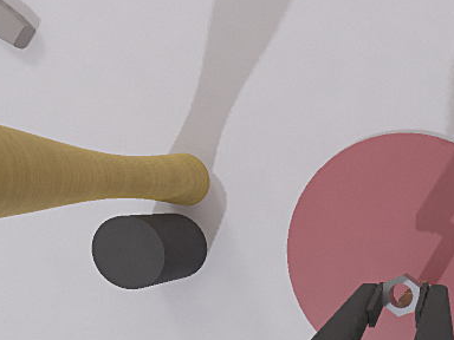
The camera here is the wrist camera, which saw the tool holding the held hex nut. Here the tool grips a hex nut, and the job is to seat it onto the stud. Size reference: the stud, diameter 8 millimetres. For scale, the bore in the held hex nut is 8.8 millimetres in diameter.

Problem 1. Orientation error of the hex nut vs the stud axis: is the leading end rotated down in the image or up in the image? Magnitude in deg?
1° down
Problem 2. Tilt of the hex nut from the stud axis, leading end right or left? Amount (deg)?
3° right
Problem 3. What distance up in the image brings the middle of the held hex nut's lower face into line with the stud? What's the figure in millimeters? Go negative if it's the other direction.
-4
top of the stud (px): [408, 303]
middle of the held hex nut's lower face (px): [405, 293]
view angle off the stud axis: 16°
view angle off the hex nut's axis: 17°
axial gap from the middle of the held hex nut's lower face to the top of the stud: 2 mm
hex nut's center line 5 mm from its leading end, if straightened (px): [402, 295]
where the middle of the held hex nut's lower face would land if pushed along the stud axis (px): [406, 292]
